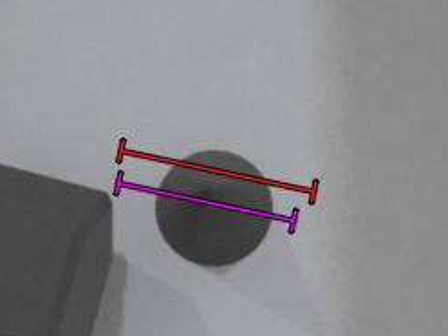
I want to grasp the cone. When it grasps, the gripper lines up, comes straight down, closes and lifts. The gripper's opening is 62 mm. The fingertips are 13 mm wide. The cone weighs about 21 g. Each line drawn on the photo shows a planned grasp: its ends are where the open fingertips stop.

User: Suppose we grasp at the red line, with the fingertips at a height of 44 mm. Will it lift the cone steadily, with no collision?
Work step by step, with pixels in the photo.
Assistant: Open fingertips: [120, 150] and [313, 191]
Way in: clear.
Between the pads: nothing. They close 3 mm short of it.
Answer: No.
